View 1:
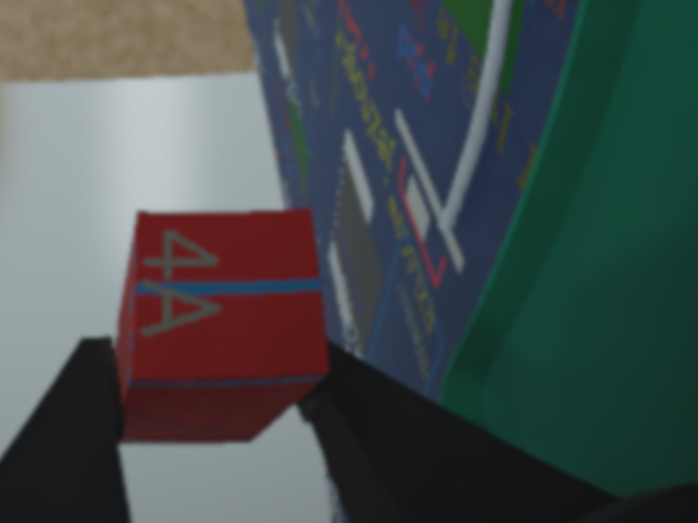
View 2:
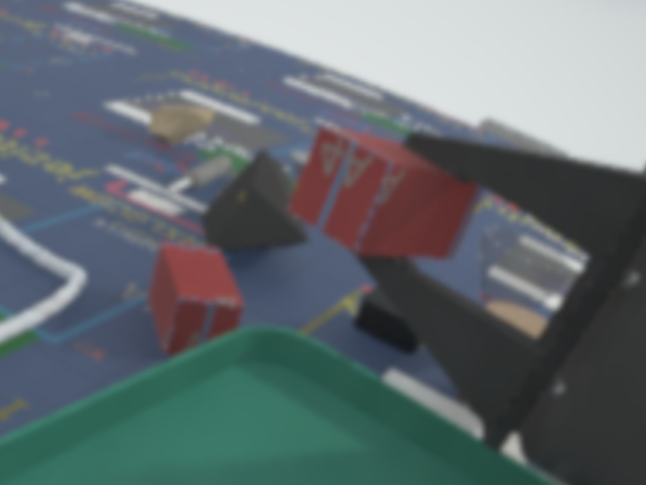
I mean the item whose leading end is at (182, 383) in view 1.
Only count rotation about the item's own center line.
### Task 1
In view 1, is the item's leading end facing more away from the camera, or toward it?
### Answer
Away
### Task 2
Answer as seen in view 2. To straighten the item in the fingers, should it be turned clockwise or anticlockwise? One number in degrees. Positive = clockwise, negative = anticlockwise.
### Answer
5
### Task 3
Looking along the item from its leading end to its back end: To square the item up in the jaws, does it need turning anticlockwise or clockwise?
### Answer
Clockwise
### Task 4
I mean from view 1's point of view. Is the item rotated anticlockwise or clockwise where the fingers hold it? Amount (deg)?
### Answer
Clockwise, 5°
